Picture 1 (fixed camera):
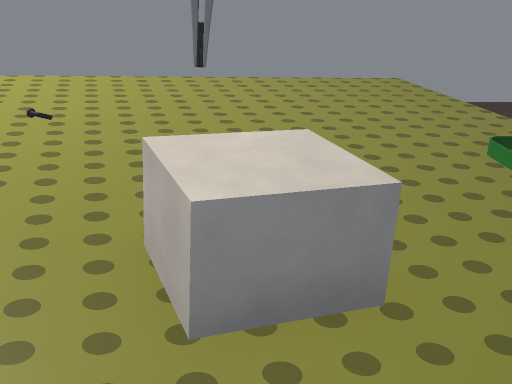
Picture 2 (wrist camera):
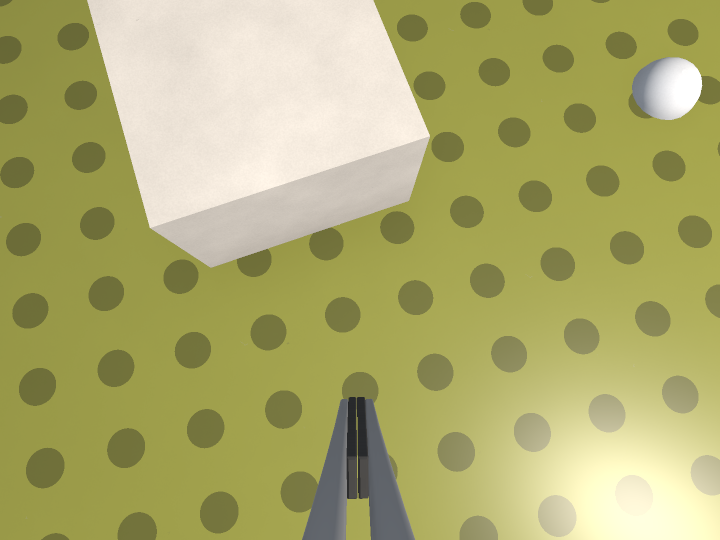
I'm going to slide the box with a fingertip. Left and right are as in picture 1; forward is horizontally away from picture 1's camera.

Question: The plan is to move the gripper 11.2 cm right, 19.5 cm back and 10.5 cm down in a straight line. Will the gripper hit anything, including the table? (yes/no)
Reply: yes
